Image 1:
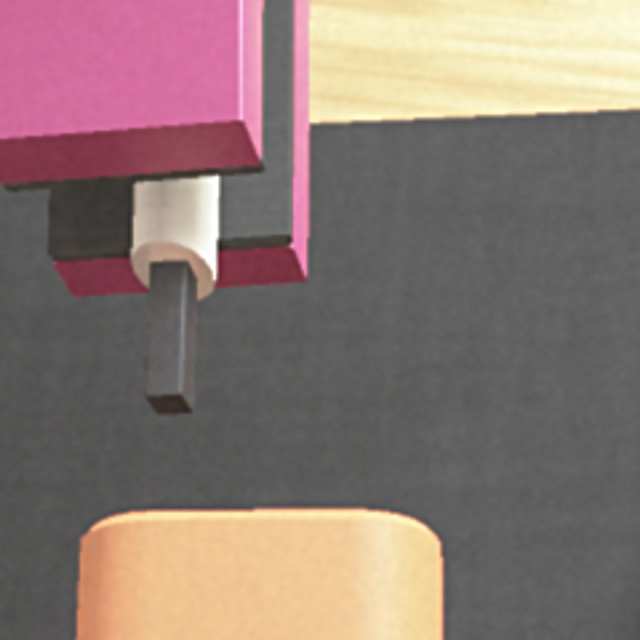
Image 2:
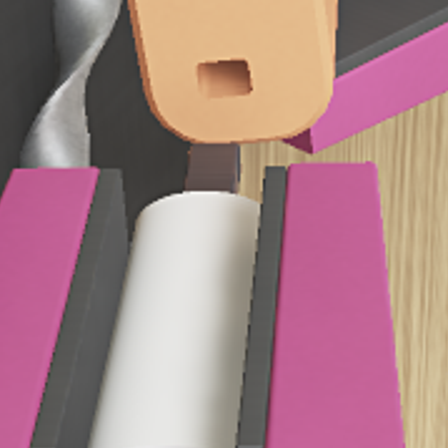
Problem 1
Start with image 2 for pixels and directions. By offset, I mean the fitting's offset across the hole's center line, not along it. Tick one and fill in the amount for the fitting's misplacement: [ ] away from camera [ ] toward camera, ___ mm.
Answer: Away from camera, 2 mm

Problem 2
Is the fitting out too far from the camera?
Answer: Yes

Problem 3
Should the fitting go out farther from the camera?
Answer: No

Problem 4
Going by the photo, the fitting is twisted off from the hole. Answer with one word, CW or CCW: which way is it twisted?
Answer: CW

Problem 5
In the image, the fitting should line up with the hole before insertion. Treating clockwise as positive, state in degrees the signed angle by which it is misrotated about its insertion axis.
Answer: +4.9°

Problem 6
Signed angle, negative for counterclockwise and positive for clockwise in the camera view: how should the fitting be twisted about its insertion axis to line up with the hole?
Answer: -4.9°
